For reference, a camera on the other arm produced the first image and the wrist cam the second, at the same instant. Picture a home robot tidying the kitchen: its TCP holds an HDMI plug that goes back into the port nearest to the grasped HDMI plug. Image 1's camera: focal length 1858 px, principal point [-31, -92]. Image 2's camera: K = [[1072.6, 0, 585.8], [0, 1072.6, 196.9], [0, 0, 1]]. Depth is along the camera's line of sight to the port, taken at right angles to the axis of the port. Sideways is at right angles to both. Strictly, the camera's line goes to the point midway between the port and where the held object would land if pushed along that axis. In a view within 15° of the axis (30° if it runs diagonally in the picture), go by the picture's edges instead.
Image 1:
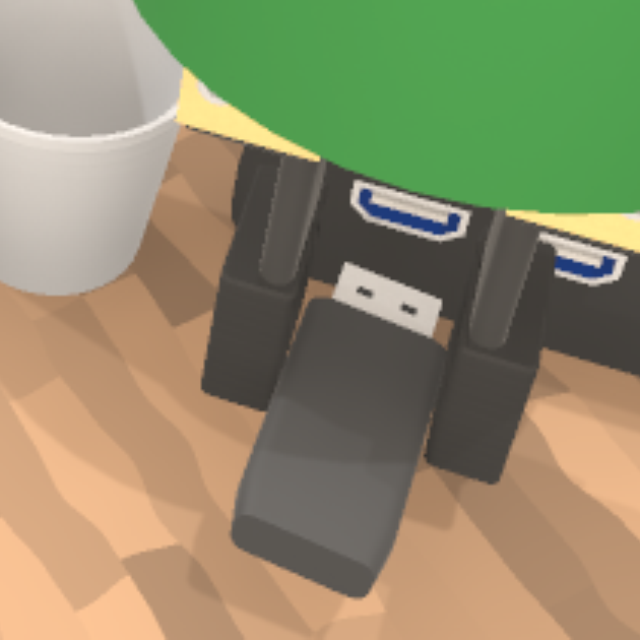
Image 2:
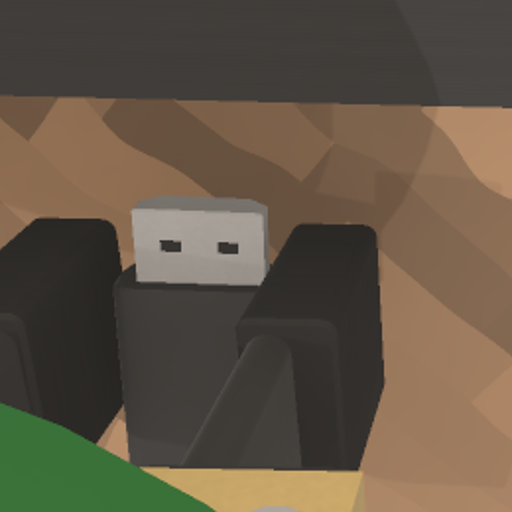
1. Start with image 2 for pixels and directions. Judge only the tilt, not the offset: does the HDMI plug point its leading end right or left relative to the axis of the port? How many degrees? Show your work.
Leading end at [202, 203]
20 mm back along its center line: [211, 359]
If it were straight, that would be at [221, 358]
The difference has a component of 9.9 px left
At about 8.96 px/mm, that's 9.9 / 8.96 = 1.1 mm
Its back end leans asin(1.1 / 20) = 3° that way, so its leading end points right
=> 3° right
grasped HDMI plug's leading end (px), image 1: [389, 290]
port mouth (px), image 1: [407, 213]
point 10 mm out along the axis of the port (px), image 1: [395, 261]
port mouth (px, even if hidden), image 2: [184, 65]
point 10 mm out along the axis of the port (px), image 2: [195, 154]
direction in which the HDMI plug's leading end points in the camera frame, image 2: [0.08, -0.93, -0.37]
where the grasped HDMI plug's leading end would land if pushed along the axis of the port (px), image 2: [185, 66]
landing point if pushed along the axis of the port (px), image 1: [409, 213]
